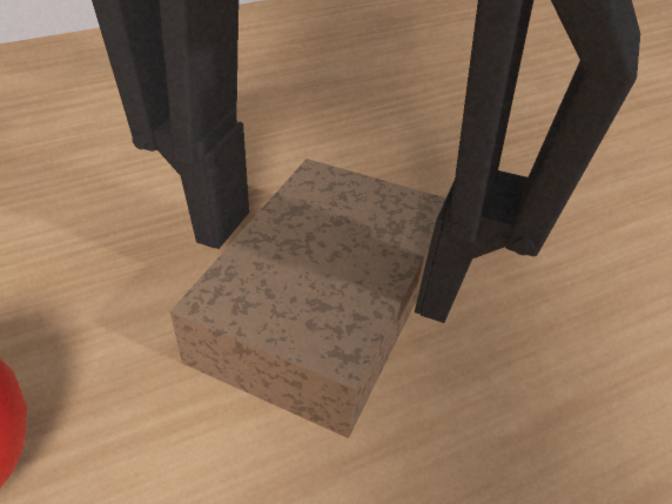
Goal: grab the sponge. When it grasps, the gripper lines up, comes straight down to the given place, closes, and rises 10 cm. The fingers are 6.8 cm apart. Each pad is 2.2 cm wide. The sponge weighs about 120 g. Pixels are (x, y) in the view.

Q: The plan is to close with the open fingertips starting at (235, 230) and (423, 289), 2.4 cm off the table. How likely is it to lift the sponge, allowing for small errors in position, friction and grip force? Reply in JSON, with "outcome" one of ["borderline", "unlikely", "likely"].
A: {"outcome": "borderline"}
